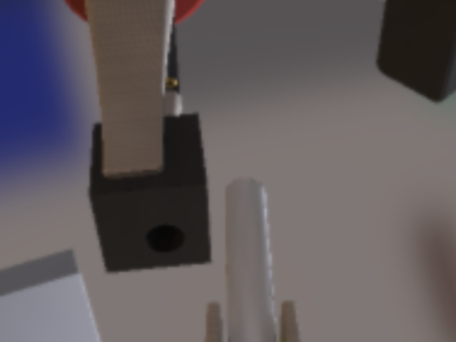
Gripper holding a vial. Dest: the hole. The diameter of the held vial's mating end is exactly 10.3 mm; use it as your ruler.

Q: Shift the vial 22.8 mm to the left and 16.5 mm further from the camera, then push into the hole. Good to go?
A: Not yet. Swing the vial's back end 5 degrees to the right and 3 degrees further from the camera, pivoting on its tip. Then make that move, and push it straight in.
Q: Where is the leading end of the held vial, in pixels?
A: (244, 191)
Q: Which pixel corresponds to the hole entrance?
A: (165, 239)
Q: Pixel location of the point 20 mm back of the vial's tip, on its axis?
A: (247, 244)
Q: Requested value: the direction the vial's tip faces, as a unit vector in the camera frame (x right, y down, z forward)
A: [-0.02, -0.76, 0.65]
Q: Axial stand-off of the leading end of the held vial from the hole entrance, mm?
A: 2.6 mm
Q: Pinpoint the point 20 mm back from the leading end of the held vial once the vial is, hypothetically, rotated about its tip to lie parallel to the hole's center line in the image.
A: (255, 247)
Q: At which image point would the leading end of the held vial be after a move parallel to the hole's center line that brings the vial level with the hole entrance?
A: (243, 185)
